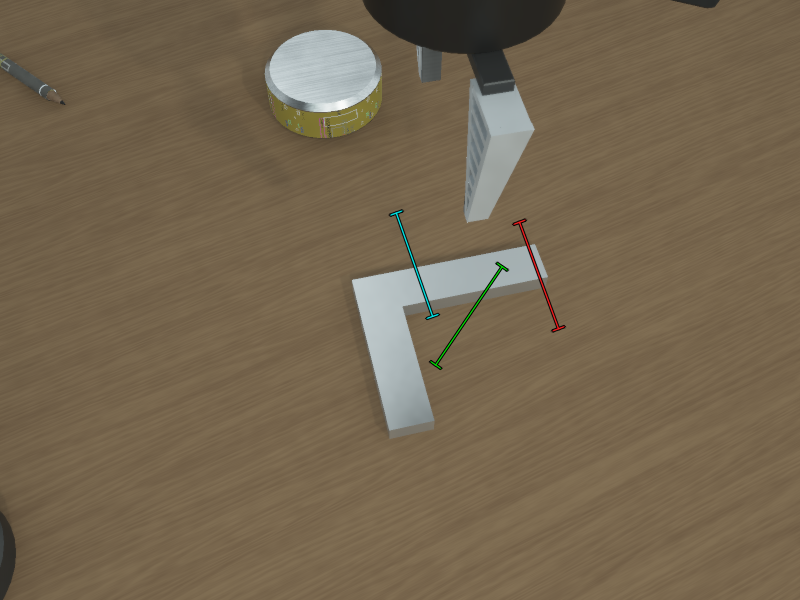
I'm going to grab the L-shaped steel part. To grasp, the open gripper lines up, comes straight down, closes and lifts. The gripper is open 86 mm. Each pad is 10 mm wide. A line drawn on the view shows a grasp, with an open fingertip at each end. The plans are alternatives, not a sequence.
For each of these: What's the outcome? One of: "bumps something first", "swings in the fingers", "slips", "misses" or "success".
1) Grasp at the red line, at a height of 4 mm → swings in the fingers
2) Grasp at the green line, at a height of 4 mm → bumps something first
